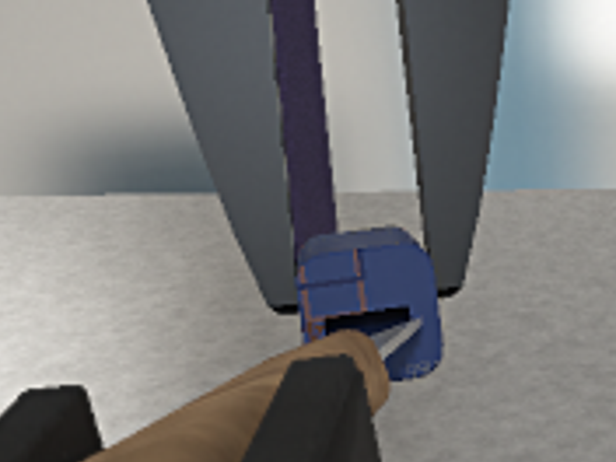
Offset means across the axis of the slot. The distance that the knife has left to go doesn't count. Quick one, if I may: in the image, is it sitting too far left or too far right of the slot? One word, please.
right
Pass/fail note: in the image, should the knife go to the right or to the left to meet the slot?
To the left
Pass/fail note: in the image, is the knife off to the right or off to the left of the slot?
Off to the right
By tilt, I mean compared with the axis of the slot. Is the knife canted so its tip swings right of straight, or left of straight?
Right
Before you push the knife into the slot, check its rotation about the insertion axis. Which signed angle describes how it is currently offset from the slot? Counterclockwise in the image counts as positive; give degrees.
+15°
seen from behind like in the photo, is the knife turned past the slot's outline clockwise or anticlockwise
anticlockwise
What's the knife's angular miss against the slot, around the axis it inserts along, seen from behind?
15 degrees counterclockwise
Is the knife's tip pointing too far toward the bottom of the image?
Yes
